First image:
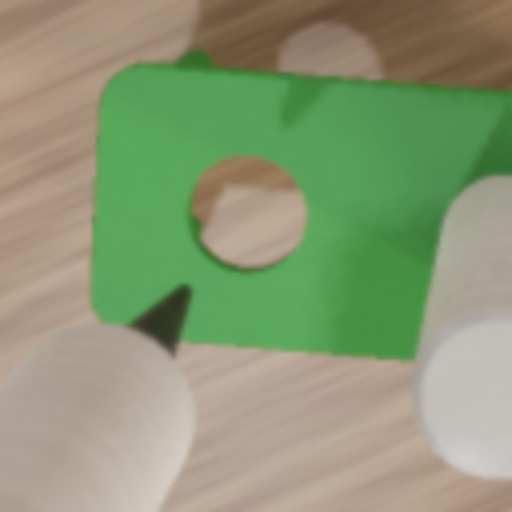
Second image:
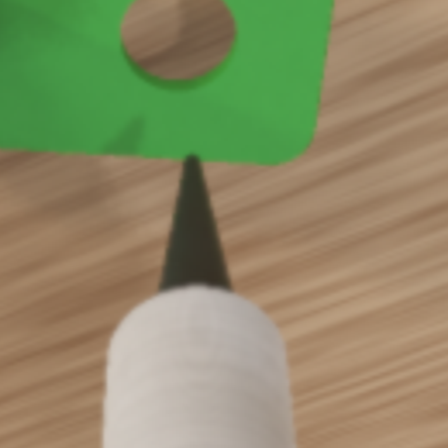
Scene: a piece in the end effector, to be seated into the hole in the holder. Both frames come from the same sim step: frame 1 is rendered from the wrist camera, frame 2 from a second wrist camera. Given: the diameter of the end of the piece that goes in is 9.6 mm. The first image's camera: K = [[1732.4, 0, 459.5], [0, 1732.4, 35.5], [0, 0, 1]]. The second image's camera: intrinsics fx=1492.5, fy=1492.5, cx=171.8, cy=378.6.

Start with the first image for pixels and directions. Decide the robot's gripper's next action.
It's lined up and straight, so push it straight in.
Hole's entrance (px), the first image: (246, 214)
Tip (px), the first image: (184, 292)
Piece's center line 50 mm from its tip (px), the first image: (66, 464)
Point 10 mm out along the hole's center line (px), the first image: (233, 233)
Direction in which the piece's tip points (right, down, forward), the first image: [0.03, -0.13, 0.99]
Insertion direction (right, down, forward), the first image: [0.04, -0.13, 0.99]
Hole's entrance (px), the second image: (178, 37)
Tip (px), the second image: (192, 161)
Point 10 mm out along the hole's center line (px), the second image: (179, 71)
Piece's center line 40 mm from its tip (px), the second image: (197, 372)
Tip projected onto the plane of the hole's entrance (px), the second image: (187, 33)
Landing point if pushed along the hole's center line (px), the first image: (237, 219)
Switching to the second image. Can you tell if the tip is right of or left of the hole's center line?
Right
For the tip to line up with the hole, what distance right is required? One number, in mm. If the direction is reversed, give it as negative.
-1
